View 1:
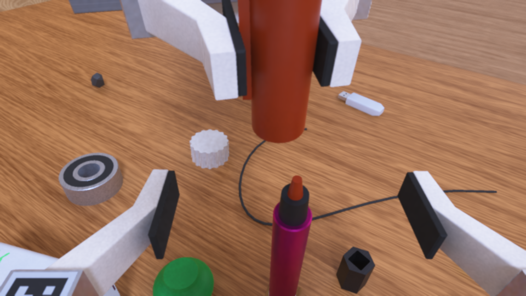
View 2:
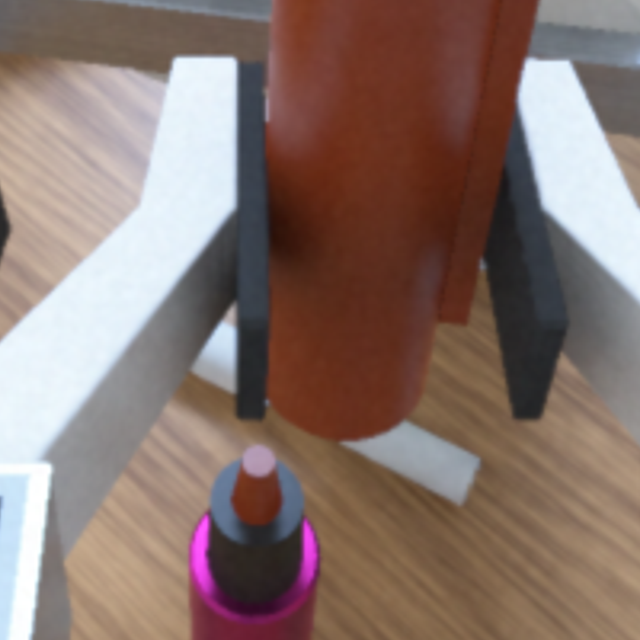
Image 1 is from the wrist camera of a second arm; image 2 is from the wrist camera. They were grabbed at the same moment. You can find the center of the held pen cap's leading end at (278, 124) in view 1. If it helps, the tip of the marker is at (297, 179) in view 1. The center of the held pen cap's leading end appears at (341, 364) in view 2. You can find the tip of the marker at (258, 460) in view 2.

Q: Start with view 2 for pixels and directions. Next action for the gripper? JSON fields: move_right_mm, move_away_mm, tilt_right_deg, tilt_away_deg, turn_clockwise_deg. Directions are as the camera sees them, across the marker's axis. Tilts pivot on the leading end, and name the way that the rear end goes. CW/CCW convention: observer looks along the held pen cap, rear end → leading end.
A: {"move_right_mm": -7.5, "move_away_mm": 2.4, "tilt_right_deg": 0, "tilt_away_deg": -1, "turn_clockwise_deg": 0}

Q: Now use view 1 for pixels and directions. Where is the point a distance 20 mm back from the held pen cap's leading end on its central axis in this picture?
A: (281, 68)

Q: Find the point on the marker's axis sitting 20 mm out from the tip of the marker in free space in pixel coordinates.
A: (302, 138)

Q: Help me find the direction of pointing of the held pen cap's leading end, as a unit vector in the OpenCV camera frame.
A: [0.00, 0.68, 0.73]

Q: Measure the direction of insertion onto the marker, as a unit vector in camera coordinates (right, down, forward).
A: [-0.01, 0.70, 0.71]

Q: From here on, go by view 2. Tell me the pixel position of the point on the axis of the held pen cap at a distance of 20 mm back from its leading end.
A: (357, 230)

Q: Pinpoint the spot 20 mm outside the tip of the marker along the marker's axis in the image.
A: (263, 359)

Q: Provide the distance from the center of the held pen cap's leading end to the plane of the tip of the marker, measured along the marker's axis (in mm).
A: 24.3

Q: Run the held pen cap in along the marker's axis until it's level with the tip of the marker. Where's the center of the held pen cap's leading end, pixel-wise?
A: (326, 488)

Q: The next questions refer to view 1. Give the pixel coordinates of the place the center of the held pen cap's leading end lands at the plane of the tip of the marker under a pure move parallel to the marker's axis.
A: (275, 175)
